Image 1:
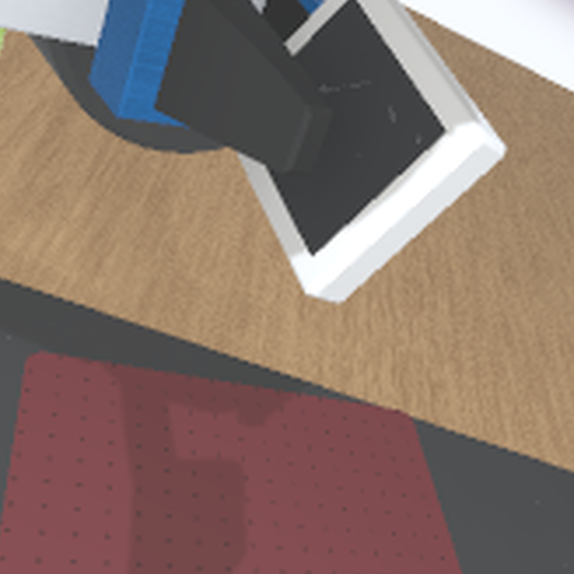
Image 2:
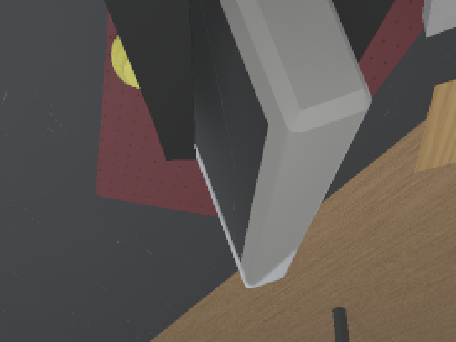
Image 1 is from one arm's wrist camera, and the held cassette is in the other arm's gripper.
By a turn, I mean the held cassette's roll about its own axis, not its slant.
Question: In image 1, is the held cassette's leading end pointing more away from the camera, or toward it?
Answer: Toward

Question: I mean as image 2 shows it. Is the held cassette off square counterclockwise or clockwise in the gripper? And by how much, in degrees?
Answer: Counterclockwise, 18°

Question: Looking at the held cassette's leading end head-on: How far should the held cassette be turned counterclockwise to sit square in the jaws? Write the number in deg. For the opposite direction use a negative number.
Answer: 18

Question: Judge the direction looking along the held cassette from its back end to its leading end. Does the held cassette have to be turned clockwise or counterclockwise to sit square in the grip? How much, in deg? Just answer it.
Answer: Clockwise, 18°

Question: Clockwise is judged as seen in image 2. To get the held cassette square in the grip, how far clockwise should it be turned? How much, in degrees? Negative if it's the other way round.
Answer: 18
